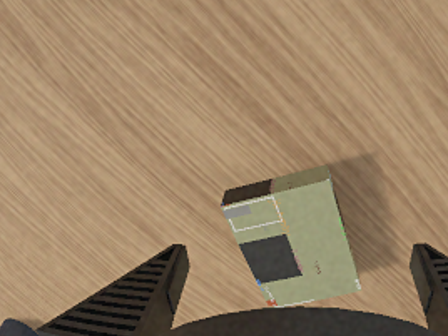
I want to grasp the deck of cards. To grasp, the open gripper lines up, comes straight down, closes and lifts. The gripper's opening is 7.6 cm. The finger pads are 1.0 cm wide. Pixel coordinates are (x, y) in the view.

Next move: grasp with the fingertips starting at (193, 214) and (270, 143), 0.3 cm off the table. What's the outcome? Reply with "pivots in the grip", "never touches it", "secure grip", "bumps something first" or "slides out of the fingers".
slides out of the fingers
